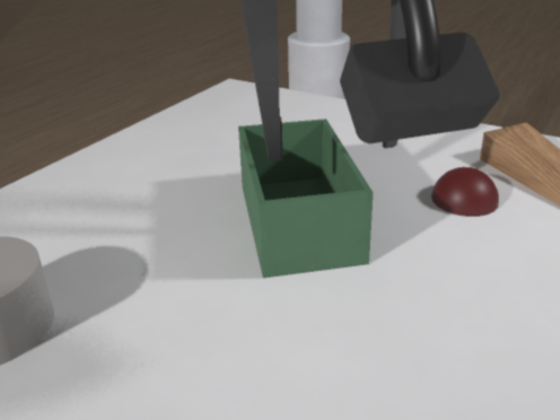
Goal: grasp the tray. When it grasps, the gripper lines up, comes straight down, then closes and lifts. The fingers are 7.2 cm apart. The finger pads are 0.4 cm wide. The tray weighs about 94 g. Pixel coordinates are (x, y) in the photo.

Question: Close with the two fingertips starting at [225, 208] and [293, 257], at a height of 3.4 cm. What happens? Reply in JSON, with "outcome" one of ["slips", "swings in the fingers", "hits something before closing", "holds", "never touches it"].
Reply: {"outcome": "slips"}
